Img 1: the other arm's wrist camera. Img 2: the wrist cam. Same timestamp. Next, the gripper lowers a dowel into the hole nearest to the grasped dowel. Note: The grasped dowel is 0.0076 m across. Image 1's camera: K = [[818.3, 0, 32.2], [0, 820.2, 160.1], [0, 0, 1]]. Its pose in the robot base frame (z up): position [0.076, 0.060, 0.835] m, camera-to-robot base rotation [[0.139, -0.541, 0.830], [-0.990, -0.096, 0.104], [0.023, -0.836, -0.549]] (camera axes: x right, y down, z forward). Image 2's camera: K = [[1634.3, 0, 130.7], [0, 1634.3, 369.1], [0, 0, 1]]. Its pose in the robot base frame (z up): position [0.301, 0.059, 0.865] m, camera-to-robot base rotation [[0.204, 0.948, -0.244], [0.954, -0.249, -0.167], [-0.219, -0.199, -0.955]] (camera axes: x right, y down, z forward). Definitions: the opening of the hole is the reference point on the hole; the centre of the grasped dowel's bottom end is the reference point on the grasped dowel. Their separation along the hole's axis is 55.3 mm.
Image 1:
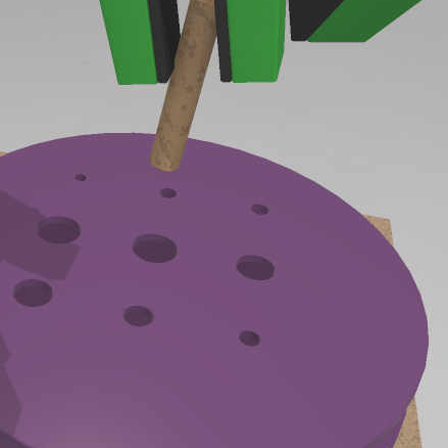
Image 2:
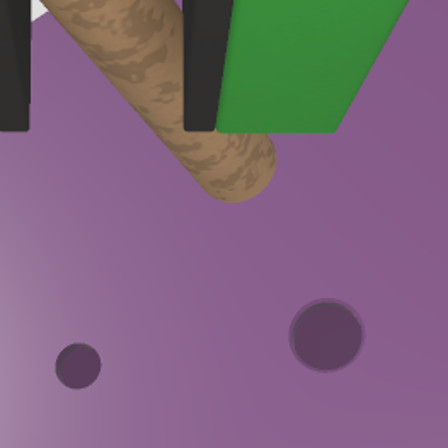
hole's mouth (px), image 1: (138, 314)
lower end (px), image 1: (164, 163)
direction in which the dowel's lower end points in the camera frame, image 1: [-0.12, 0.79, 0.60]
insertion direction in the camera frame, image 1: [-0.02, 0.84, 0.55]
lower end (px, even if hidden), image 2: (238, 165)
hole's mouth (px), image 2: (326, 335)
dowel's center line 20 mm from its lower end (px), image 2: (172, 81)
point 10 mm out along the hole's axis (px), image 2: (317, 316)
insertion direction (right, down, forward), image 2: [0.22, 0.20, 0.96]
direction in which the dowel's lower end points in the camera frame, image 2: [0.33, 0.23, 0.92]
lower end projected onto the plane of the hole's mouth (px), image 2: (308, 307)
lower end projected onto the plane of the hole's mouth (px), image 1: (142, 325)

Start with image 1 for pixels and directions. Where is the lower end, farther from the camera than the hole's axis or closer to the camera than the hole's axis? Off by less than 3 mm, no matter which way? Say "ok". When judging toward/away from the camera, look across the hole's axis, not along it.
closer

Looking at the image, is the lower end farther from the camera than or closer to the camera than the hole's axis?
closer

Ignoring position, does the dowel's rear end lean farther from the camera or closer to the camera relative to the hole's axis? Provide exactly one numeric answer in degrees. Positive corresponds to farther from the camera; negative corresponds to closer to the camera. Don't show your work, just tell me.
-3

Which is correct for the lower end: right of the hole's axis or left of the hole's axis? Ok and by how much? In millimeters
1.7 mm right

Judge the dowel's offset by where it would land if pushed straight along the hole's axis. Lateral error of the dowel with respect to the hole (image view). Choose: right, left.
Right

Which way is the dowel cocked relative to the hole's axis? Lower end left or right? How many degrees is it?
6 degrees left

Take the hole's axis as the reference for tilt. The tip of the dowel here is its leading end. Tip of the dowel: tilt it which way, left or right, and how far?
6° to the right
